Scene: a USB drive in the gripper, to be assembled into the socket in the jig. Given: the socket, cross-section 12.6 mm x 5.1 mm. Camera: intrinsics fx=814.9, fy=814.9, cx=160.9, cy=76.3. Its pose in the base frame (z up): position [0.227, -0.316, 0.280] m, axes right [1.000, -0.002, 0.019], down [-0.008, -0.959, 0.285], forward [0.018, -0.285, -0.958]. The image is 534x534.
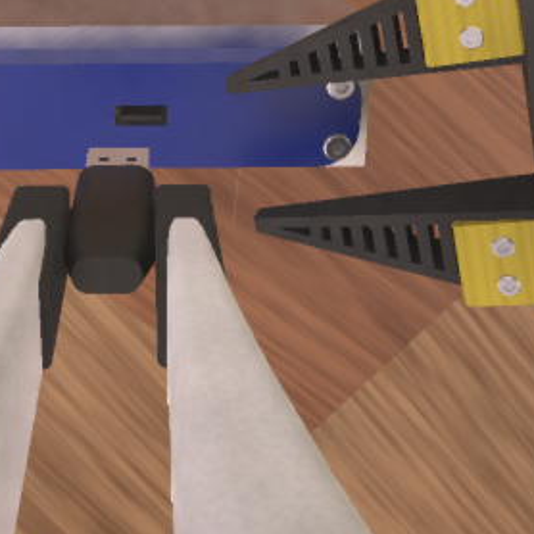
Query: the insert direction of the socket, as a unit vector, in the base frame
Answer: [0.00, 0.00, -1.00]

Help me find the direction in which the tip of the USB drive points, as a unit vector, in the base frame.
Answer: [0.02, 0.05, -1.00]

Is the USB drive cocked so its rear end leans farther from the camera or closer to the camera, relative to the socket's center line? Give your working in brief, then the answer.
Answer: Tip at (119,157)
30 mm back along its center line: (111,234)
If it were straight, that would be at (113,226)
The difference has a component of 7.8 px farther from the camera
At about 5.48 px/mm, that's 7.8 / 5.48 = 1.4 mm
Its rear end leans asin(1.4 / 30) = 3° that way, so its tip points closer to the camera
Final answer: Farther

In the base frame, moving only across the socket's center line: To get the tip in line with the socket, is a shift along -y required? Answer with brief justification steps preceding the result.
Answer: Move right ≈ 4.2 mm, along [1.00, -0.06, 0.00]
Move farther from the camera ≈ 1.1 mm, along [-0.06, -1.00, 0.00]
y: 4.2 × -0.06 + 1.1 × -1.0 = -1.4 mm
Final answer: Yes

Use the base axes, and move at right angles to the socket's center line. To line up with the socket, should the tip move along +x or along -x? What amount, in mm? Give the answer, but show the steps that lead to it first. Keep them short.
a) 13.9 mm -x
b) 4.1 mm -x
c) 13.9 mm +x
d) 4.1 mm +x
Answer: Move right ≈ 4.2 mm, along [1.00, -0.06, 0.00]
Move farther from the camera ≈ 1.1 mm, along [-0.06, -1.00, 0.00]
x: 4.2 × 1.0 + 1.1 × -0.06 = 4.1 mm
Final answer: d

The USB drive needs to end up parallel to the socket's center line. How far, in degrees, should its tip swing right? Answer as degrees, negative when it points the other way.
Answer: -1

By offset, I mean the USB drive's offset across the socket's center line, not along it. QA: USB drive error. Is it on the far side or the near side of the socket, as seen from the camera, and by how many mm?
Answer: Near side, 1.1 mm

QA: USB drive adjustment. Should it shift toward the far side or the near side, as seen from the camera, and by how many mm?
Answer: Far side, 1.1 mm

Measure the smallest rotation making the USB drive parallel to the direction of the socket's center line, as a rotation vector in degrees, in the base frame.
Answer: [-3, 1, 0]

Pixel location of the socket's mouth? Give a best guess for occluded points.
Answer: (140,115)

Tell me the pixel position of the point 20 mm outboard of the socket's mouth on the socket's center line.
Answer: (140,146)

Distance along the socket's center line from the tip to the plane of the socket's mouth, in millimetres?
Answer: 29.1 mm
